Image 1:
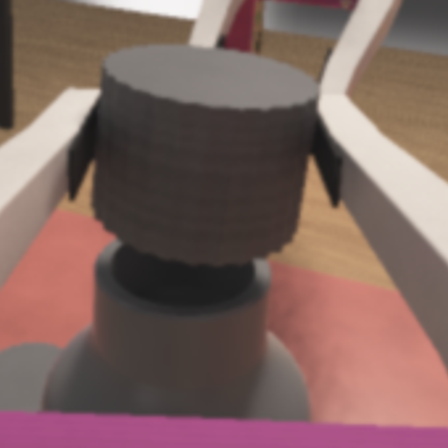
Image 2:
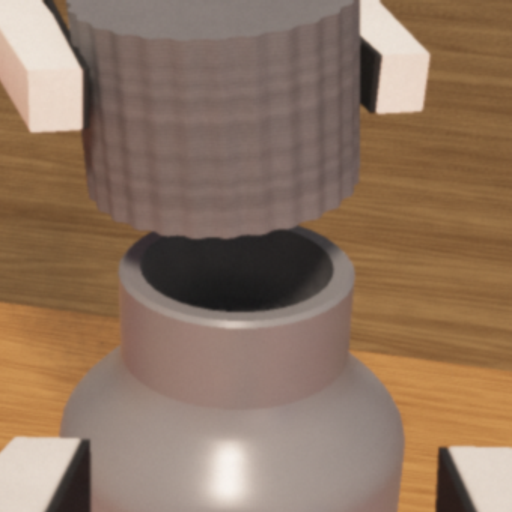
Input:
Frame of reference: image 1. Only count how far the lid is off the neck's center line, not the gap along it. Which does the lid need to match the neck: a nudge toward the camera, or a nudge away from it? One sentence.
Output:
It needs a nudge away from the camera.
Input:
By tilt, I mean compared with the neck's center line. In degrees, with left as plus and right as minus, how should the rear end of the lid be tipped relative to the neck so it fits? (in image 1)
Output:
+4°
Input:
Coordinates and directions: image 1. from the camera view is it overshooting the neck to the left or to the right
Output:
to the right
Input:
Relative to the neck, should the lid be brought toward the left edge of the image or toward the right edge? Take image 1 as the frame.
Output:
It should be brought toward the left edge.
